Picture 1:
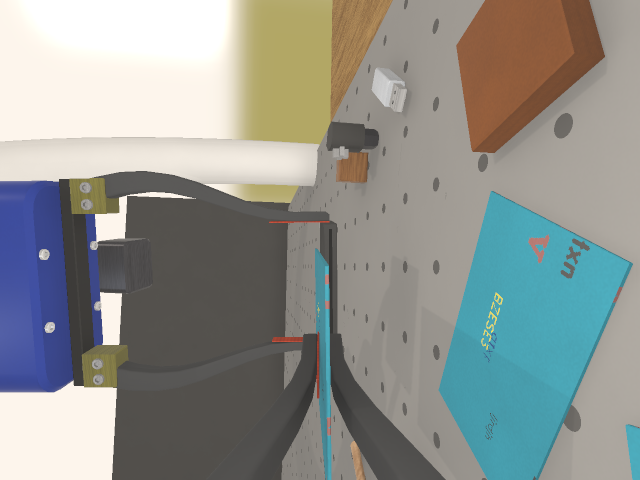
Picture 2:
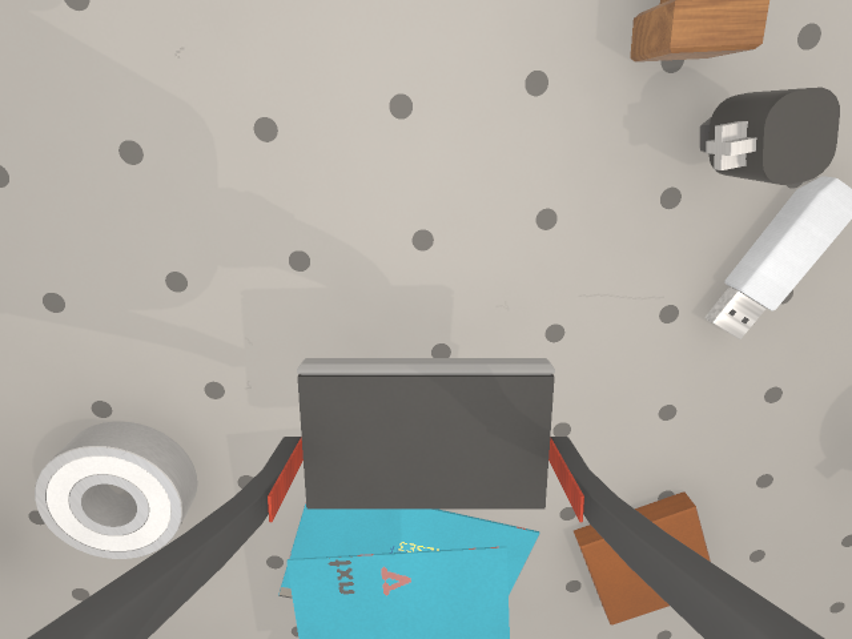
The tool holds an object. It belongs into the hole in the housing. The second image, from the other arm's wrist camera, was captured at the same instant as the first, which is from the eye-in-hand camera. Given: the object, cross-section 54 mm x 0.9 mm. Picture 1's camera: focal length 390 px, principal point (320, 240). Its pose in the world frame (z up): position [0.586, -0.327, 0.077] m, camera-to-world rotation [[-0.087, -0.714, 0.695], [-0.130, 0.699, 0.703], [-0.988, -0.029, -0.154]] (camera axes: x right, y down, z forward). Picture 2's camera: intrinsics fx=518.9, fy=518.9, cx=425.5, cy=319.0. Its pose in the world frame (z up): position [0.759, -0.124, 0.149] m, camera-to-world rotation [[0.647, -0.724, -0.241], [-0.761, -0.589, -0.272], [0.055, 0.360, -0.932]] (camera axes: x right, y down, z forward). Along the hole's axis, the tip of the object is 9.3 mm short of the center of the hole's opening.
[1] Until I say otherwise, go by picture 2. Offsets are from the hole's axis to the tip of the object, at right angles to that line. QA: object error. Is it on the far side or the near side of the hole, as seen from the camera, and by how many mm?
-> Near side, 6.8 mm
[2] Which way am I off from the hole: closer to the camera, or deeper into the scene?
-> Closer to the camera.
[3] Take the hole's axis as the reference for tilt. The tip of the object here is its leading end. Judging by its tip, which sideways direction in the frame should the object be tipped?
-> Right
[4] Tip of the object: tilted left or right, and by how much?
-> Left by 4°
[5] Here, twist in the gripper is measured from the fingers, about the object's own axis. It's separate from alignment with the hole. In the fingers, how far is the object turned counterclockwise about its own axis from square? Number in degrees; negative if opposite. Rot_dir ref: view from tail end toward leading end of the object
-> 0
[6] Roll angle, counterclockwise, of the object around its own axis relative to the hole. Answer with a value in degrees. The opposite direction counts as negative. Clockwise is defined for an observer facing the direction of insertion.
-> 0
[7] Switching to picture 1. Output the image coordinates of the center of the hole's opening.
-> (330, 288)
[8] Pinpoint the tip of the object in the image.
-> (316, 309)
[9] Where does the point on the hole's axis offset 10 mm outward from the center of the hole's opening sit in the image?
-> (332, 293)
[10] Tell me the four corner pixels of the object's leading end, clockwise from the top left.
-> (314, 250), (316, 250), (318, 368), (316, 368)
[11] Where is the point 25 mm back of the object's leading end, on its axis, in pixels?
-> (318, 323)
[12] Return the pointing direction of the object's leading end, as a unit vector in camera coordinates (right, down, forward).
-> [-0.04, -0.03, 1.00]
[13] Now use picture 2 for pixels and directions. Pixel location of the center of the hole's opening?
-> (425, 503)
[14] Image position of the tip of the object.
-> (396, 553)
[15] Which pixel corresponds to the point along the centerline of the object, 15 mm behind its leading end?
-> (401, 603)
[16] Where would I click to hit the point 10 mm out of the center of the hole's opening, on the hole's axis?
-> (425, 536)
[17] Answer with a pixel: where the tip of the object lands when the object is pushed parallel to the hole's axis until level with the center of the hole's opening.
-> (395, 520)
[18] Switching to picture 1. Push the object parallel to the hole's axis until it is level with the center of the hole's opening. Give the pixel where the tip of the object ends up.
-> (315, 304)
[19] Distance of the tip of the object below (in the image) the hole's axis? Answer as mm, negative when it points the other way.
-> 7.3
